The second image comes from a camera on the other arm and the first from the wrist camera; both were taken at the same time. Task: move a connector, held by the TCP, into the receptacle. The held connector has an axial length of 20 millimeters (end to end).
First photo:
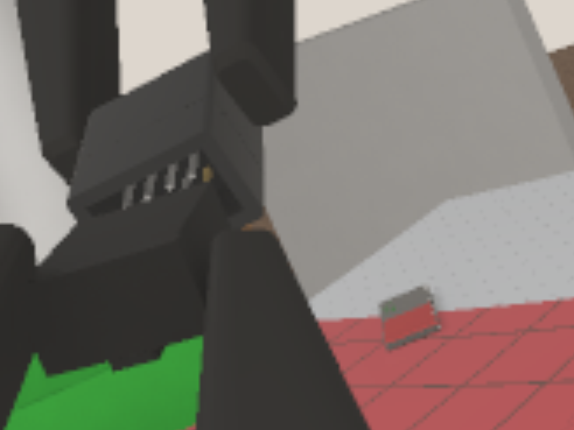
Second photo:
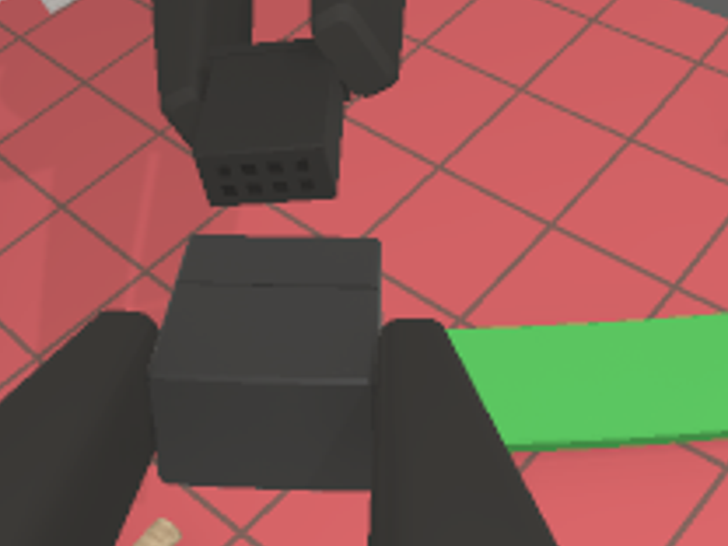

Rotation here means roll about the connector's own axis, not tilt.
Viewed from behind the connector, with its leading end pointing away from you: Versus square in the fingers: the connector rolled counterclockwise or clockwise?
Counterclockwise
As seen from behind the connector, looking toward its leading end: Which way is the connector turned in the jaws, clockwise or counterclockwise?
Counterclockwise
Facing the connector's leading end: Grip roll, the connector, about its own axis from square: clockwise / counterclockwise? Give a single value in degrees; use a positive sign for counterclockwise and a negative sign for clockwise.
-21
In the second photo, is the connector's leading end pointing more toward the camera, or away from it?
Toward
